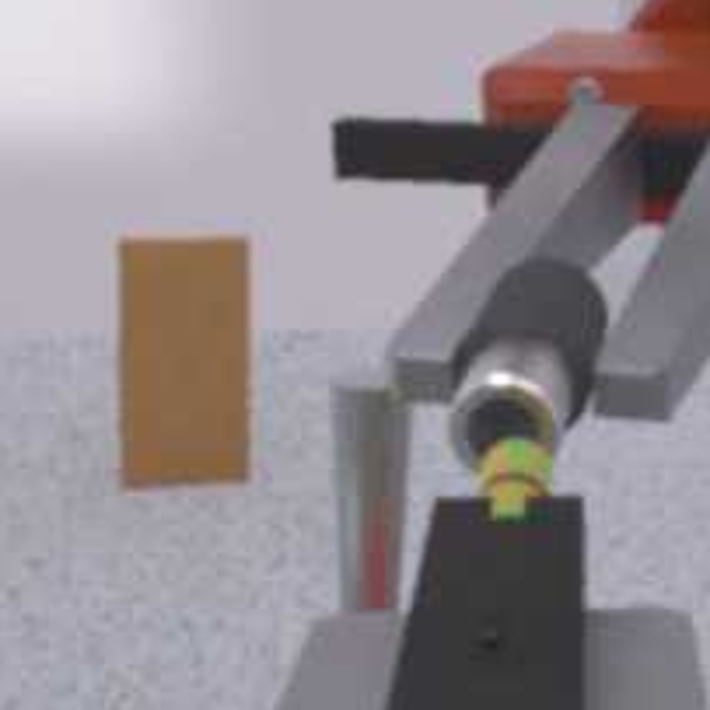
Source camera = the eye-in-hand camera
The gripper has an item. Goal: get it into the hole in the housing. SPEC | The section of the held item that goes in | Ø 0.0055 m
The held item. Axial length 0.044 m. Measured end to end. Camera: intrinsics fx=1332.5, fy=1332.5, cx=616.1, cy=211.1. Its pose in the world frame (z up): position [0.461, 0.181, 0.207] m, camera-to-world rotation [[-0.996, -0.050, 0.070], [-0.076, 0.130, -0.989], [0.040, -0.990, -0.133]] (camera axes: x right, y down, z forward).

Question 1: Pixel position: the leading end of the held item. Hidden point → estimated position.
(517, 469)
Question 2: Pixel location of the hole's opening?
(503, 431)
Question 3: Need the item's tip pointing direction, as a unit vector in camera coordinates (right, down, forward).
[-0.02, -0.27, 0.96]
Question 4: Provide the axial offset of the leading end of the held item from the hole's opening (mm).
6 mm
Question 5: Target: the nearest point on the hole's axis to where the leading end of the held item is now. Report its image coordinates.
(490, 464)
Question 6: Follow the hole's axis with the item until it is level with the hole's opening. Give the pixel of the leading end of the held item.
(528, 437)
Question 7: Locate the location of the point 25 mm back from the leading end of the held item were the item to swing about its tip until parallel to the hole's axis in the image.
(454, 658)
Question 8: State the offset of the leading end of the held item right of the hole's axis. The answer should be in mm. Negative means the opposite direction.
+2
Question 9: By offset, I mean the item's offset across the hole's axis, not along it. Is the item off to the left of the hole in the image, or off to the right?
It's off to the right.
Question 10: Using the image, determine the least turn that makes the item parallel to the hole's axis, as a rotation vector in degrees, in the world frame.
[0, -1, -6]
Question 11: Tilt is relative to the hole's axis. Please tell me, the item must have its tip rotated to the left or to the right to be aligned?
To the right.
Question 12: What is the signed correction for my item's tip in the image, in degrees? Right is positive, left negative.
6°
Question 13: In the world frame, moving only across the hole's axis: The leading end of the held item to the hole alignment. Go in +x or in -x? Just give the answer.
+x
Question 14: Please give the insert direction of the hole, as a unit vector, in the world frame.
[0.00, -0.99, 0.14]
